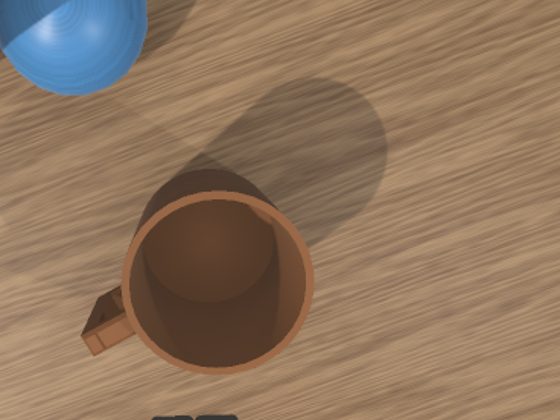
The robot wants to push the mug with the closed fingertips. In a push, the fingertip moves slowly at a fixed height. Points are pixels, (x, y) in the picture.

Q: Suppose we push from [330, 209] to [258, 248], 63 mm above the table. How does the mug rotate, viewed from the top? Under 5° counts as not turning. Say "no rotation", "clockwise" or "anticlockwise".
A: no rotation
